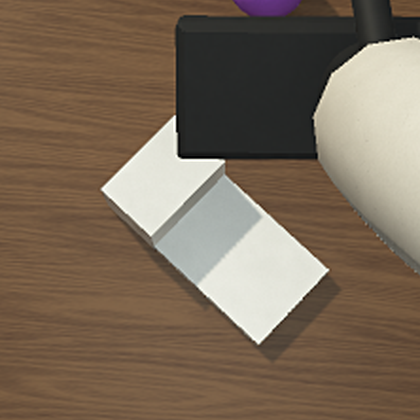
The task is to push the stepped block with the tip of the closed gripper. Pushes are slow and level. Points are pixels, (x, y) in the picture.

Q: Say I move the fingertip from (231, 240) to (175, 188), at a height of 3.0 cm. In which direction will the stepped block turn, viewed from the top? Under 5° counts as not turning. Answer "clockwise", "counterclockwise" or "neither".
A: neither
